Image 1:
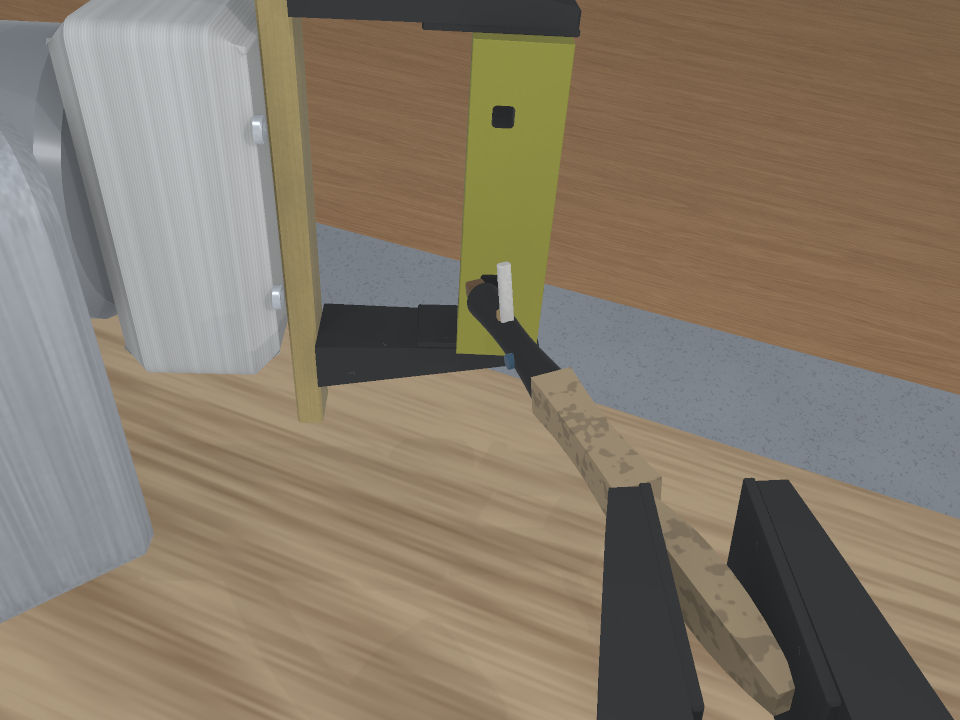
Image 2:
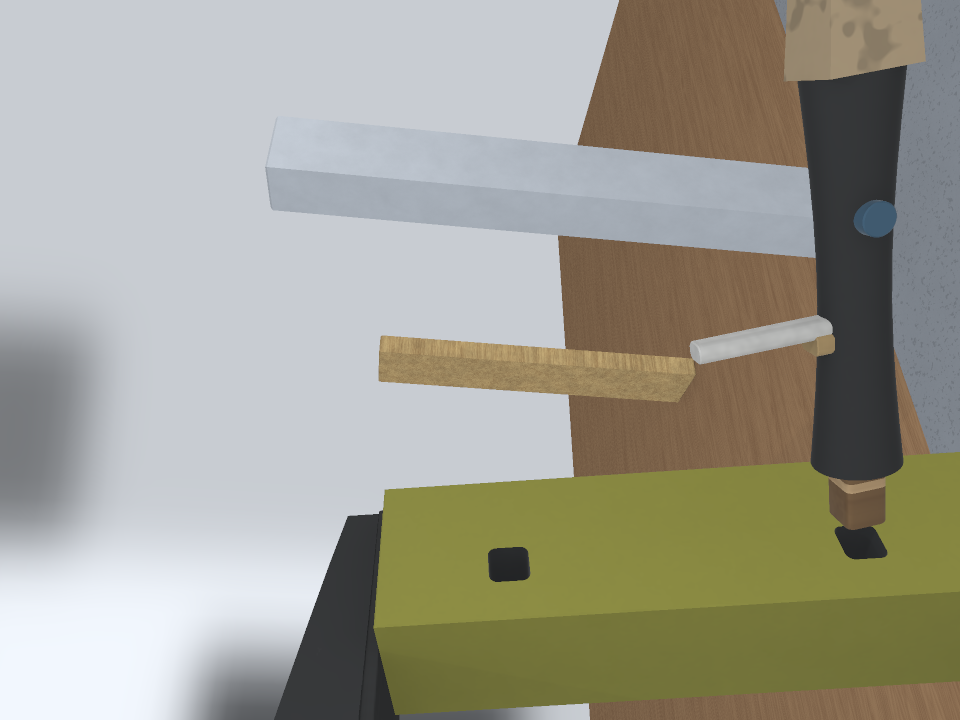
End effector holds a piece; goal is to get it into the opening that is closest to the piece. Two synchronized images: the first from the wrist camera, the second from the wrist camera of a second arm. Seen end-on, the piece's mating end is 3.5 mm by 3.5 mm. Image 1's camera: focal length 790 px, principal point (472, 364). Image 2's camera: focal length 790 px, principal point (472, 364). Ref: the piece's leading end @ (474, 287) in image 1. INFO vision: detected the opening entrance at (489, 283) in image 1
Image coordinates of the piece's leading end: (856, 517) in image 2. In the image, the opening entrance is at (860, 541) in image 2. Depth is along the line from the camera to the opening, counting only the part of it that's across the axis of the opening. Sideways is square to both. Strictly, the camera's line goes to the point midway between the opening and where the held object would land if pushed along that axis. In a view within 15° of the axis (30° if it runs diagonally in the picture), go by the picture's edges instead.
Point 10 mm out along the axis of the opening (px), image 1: (490, 310)
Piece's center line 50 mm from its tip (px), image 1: (588, 438)
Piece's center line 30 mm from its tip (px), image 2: (852, 170)
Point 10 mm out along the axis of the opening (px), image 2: (887, 469)
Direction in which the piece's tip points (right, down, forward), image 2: [0.17, 0.93, 0.34]
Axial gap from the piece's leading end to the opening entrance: 0.0079 m
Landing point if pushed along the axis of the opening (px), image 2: (836, 572)
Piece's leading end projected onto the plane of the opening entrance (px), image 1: (474, 266)
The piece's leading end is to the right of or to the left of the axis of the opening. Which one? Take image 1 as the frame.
Left
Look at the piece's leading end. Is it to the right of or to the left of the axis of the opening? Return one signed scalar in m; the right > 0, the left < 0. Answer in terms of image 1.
-0.0031
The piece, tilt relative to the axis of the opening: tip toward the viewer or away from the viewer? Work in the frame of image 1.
Away
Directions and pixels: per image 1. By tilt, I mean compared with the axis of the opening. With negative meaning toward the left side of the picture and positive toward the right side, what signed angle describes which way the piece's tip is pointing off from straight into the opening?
-19°
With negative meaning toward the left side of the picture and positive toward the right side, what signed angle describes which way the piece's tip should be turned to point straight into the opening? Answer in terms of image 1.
+19°
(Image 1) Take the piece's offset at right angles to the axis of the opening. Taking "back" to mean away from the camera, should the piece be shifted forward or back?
back
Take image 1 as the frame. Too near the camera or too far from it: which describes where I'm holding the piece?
Too near the camera.
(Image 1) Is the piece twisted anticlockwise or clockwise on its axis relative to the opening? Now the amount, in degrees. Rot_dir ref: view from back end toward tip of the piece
Anticlockwise, 7°
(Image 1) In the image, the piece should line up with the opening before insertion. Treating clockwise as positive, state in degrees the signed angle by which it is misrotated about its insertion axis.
-7°
